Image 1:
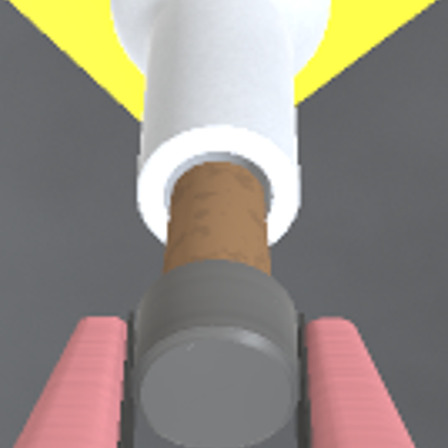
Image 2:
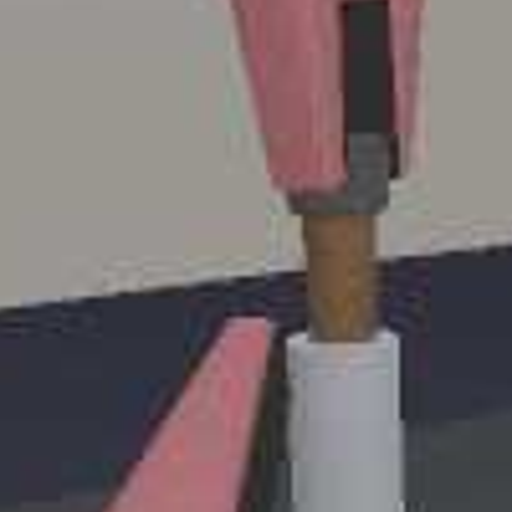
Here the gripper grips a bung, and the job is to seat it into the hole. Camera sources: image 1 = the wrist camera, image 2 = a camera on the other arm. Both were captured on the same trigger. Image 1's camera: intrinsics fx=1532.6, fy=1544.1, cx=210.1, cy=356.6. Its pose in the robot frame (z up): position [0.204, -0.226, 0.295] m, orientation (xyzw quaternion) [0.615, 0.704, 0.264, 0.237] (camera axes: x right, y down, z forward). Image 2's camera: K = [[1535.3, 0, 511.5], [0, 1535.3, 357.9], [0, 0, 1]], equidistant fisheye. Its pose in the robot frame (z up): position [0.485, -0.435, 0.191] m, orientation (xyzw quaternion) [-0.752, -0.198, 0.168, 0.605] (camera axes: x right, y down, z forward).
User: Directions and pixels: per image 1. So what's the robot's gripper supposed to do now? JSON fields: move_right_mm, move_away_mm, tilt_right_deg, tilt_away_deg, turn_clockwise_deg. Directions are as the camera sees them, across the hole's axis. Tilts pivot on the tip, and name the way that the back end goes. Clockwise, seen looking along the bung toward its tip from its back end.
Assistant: {"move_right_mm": 0.1, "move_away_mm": -0.3, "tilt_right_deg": 0, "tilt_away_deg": 0, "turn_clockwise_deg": 0}
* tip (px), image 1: (217, 200)
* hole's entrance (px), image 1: (218, 197)
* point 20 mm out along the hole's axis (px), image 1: (217, 297)
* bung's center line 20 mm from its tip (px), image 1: (216, 300)
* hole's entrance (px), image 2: (341, 337)
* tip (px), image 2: (343, 337)
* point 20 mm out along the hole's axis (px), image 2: (338, 230)
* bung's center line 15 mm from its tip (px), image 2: (340, 256)
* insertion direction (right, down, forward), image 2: [0.01, 0.98, 0.21]
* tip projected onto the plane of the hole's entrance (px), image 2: (343, 338)
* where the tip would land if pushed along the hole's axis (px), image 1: (217, 199)

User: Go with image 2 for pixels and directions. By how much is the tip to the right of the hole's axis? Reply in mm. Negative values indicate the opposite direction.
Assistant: 0
